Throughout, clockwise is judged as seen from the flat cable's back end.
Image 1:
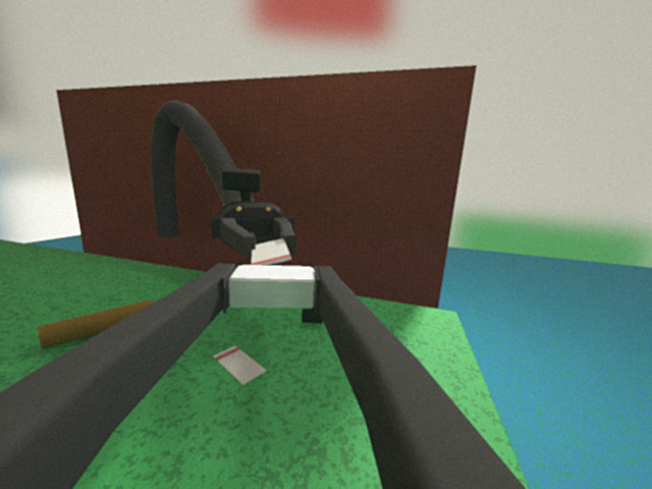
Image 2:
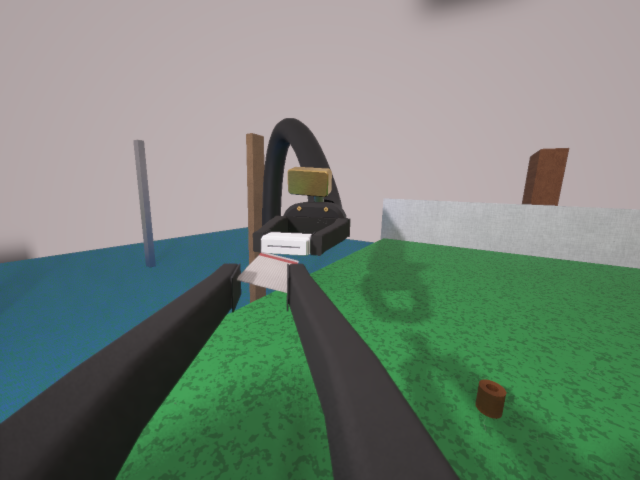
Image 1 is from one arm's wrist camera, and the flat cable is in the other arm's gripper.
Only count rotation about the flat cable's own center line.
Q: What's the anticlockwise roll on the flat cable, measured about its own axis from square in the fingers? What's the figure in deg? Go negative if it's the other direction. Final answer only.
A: -13
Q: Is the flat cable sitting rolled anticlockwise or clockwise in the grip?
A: clockwise
